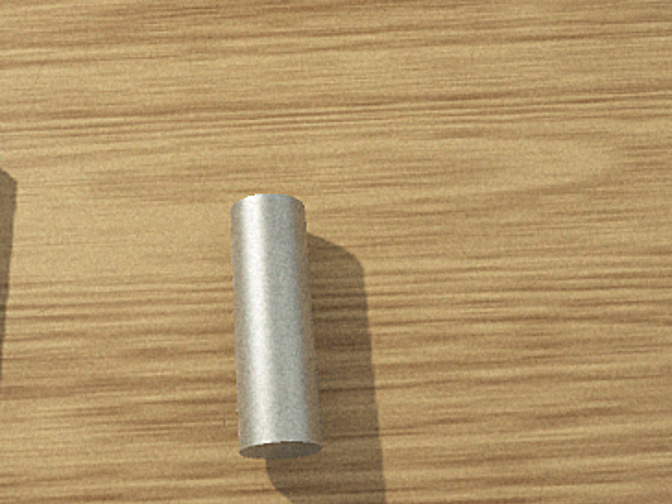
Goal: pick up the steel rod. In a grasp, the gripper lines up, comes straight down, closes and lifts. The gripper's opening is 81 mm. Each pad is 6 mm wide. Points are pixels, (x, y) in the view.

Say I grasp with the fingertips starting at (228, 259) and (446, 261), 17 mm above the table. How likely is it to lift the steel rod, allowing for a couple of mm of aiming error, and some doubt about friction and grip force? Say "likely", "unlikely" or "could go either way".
could go either way
